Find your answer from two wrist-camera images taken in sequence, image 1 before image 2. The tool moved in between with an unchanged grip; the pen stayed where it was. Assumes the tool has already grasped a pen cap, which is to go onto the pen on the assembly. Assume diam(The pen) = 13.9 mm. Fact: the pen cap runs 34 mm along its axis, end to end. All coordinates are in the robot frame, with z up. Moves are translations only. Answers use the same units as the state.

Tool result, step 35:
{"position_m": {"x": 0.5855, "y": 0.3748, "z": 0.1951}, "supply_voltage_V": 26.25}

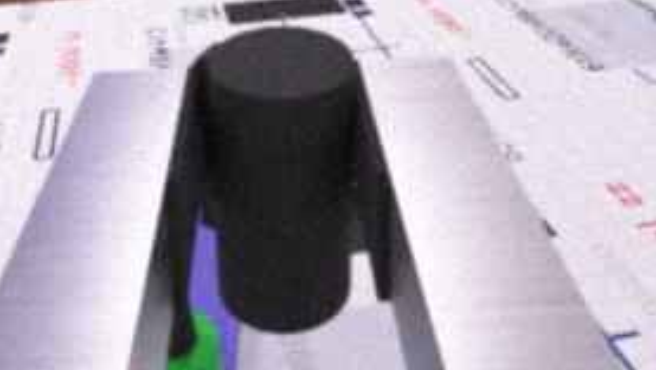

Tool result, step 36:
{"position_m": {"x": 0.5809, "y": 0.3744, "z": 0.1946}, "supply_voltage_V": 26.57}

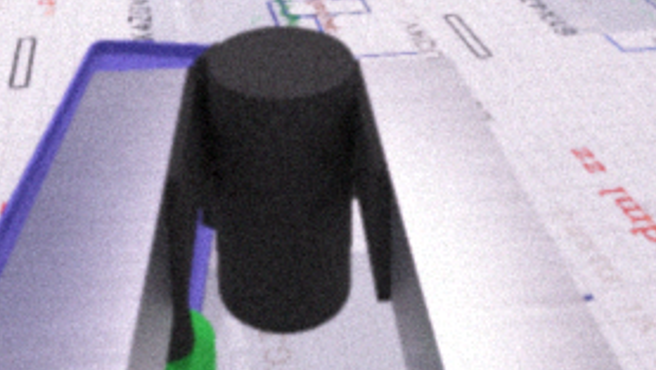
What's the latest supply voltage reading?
26.57 V
